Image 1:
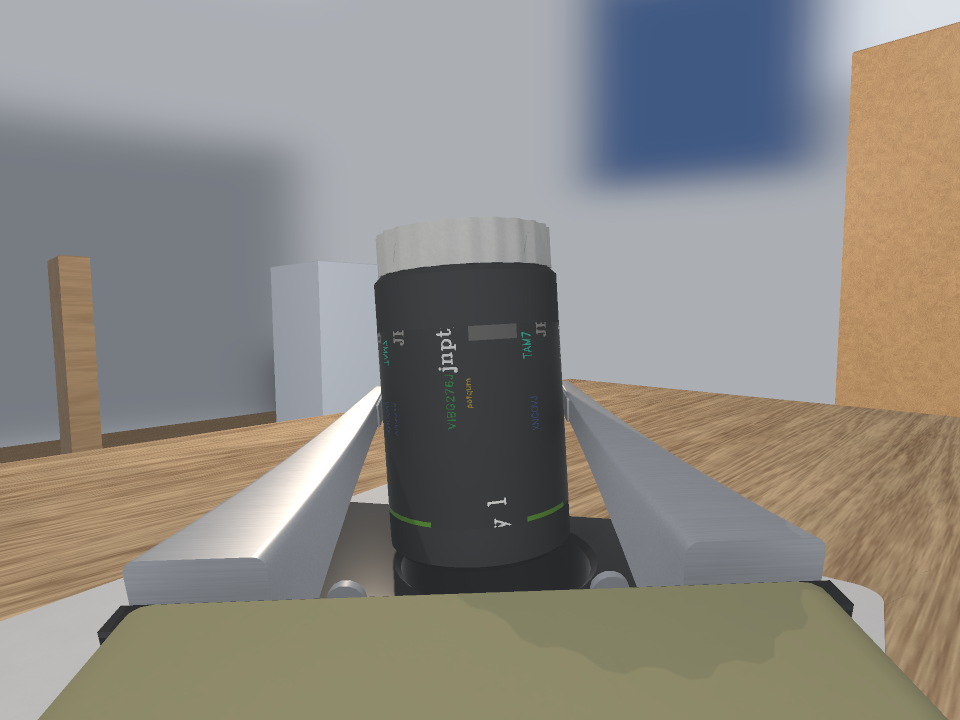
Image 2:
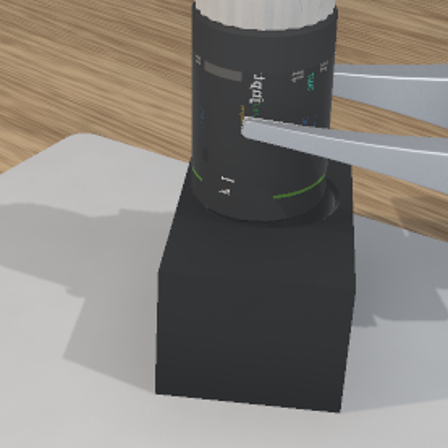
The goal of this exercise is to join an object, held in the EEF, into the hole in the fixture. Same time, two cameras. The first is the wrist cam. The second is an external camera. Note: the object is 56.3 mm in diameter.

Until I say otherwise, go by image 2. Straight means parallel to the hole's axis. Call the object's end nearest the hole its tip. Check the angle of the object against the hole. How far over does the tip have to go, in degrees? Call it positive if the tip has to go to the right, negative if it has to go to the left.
-2°

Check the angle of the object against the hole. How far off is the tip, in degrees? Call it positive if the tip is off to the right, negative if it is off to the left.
+2°

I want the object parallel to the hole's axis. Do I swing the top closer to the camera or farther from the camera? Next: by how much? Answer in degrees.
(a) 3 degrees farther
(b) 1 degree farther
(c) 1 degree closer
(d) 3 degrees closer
a

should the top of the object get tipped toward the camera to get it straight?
no

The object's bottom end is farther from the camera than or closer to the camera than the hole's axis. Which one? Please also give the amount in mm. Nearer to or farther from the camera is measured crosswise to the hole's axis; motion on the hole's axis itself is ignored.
5.1 mm closer
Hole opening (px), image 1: (495, 554)
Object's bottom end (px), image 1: (481, 536)
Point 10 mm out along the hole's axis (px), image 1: (495, 523)
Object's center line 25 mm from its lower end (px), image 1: (476, 458)
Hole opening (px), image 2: (267, 191)
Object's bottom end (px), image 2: (258, 188)
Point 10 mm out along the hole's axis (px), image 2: (269, 170)
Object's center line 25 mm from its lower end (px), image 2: (260, 136)
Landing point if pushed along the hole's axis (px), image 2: (257, 196)
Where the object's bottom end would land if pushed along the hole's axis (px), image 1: (481, 547)
